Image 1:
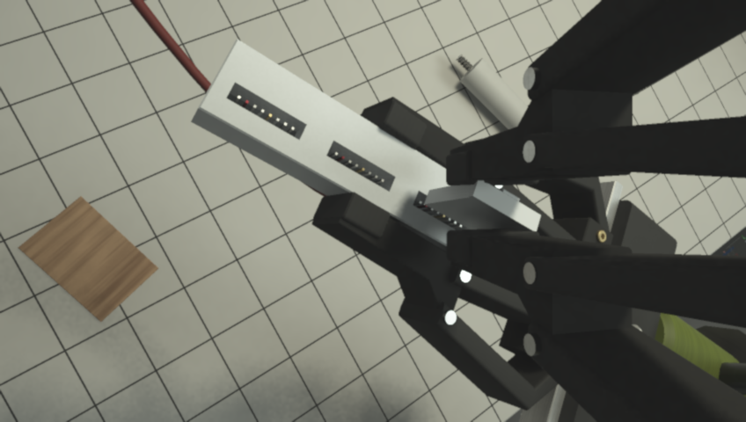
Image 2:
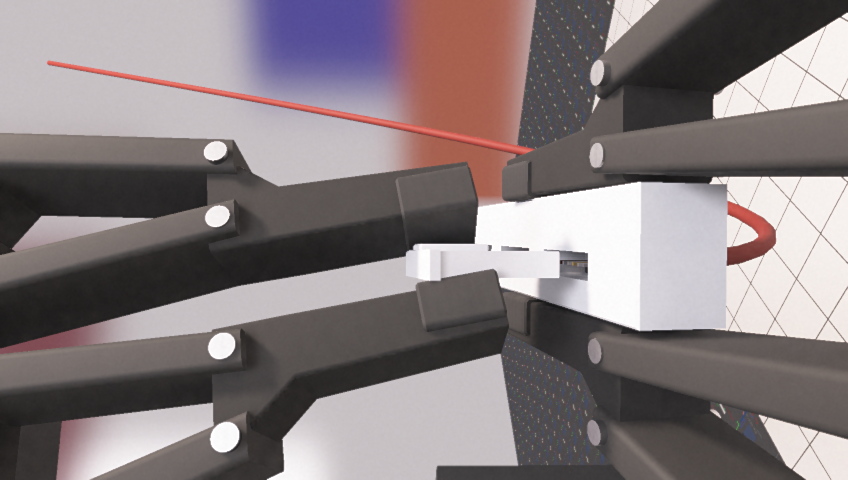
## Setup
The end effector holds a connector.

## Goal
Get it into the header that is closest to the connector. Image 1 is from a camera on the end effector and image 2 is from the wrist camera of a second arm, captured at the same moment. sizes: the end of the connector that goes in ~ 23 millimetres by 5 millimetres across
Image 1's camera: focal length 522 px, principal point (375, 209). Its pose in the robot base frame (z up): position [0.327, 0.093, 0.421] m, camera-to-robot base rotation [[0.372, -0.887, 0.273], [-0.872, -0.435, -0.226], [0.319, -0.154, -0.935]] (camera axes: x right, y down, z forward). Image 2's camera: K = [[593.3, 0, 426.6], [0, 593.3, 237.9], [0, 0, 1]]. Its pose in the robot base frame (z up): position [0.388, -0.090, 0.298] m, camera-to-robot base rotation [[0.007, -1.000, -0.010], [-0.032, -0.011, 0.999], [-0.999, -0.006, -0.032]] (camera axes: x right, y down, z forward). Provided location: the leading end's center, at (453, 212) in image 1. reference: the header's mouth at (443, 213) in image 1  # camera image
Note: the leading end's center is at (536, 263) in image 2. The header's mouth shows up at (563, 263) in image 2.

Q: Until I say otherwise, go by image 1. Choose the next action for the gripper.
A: Turn the connector 2° clockwise, as seen from its back end. Then slide it straight in.

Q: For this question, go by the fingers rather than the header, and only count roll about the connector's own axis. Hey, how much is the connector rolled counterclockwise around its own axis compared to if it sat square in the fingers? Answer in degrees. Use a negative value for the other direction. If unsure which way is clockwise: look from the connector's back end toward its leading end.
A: -26

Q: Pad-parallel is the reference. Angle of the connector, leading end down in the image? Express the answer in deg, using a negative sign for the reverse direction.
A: 5
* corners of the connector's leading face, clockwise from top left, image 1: (428, 190), (482, 220), (477, 233), (423, 204)
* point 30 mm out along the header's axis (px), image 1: (502, 205)
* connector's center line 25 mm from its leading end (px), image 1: (507, 206)
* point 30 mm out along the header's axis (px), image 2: (422, 264)
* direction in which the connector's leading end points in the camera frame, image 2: [0.98, 0.01, 0.21]
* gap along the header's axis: 6.0 mm
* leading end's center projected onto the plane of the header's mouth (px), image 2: (563, 263)
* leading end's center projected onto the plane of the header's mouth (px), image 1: (443, 213)

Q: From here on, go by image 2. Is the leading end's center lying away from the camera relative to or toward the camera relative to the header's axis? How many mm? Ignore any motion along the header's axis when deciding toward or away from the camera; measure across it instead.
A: 0.0 mm
